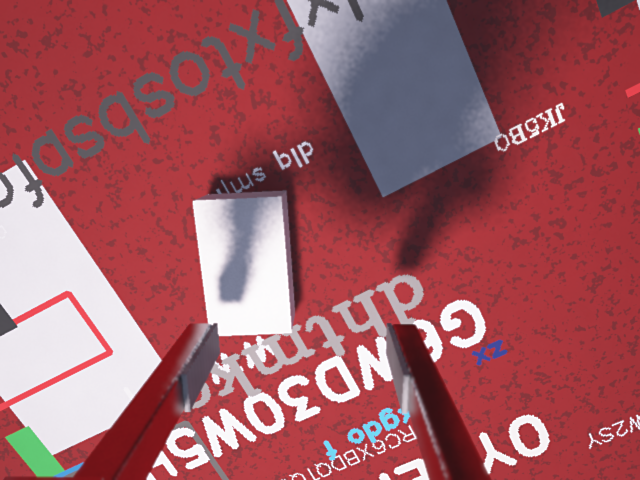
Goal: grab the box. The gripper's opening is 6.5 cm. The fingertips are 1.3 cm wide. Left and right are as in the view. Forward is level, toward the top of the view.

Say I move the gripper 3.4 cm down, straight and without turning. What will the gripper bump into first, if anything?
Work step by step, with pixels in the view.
Path of the gripper's tip: [302, 337] to [306, 303]
Height above the table: 4.5 cm to 1.2 cm
After 2.5 cm, a finger hits the box at [231, 324].
Answer: The box

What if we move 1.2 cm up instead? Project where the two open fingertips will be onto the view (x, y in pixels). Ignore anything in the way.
[210, 354] and [390, 354]

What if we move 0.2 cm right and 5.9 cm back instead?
[232, 463] and [385, 464]
